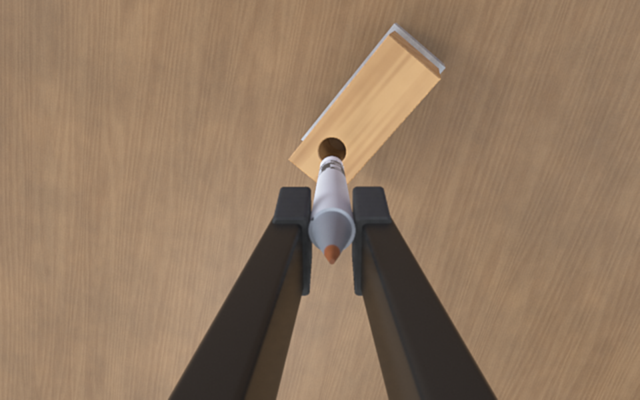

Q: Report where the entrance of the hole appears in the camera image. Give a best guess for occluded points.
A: (332, 151)
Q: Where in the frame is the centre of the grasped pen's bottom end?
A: (331, 167)
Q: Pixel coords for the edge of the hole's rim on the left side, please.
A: (318, 150)
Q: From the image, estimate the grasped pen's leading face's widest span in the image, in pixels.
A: 19 px
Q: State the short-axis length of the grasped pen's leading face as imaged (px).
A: 19 px
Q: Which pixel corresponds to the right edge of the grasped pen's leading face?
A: (341, 168)
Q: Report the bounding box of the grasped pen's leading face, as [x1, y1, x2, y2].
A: [322, 158, 341, 177]
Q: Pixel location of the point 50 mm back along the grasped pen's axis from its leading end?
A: (331, 184)
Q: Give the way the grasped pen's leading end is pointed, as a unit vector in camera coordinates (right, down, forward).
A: [0.02, -0.18, 0.98]
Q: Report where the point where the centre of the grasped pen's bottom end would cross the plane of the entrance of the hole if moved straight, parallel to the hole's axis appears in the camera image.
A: (336, 159)
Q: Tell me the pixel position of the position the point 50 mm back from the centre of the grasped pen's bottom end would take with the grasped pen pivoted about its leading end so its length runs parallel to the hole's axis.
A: (309, 205)
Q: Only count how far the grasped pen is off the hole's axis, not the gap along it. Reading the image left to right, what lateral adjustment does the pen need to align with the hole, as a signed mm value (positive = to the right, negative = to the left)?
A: -2.3 mm
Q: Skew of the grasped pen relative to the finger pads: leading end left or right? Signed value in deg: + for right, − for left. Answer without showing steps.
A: 0
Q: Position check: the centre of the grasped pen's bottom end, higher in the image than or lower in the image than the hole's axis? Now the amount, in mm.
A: Lower, 3.7 mm
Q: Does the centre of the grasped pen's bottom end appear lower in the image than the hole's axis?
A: Yes
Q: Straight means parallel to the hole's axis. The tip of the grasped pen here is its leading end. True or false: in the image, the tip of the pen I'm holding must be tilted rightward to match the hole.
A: True
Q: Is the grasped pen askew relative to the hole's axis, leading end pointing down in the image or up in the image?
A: Down
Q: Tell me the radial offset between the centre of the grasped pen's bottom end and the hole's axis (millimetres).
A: 4.4 mm
